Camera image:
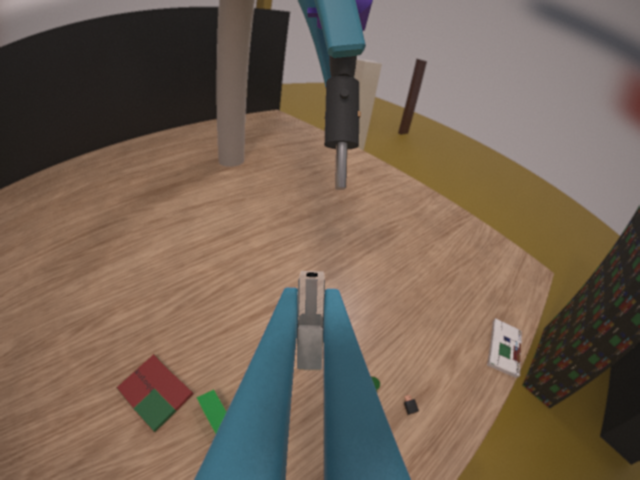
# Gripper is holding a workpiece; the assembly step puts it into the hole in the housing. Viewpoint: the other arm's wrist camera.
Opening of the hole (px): [311, 274]
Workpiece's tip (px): [340, 188]
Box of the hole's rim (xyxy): [305, 272, 317, 277]
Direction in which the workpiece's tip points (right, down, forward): [-0.03, 1.00, 0.08]
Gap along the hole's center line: 27.0 mm
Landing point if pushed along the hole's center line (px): [337, 275]
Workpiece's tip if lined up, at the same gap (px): [314, 187]
